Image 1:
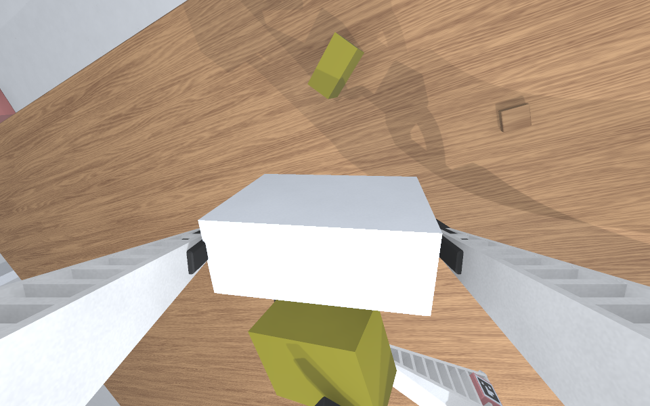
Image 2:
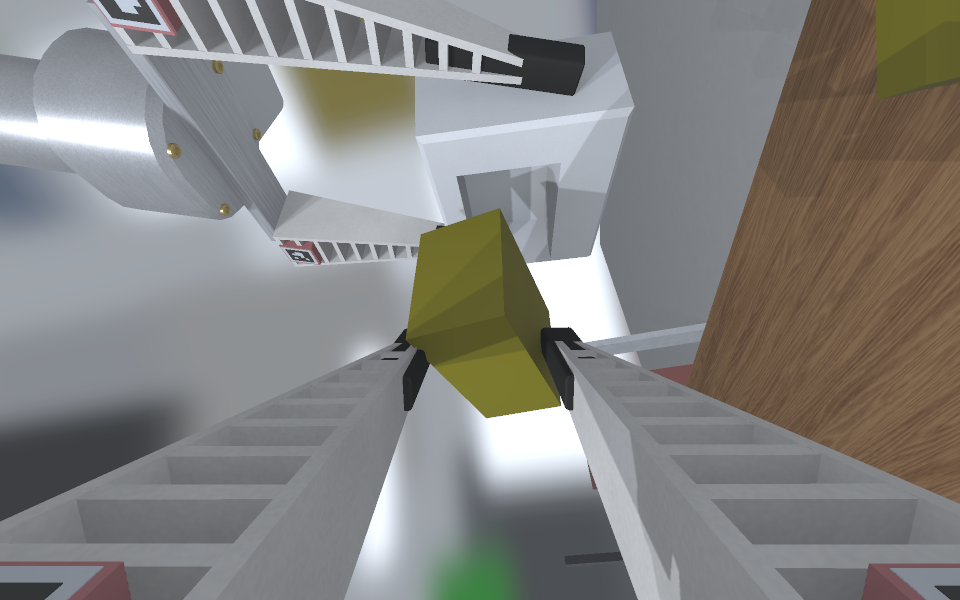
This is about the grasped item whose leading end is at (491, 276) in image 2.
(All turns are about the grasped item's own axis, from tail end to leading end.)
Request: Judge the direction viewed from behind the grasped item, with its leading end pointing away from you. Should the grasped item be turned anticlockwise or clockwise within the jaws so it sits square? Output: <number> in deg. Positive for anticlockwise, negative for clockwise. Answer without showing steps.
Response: -22
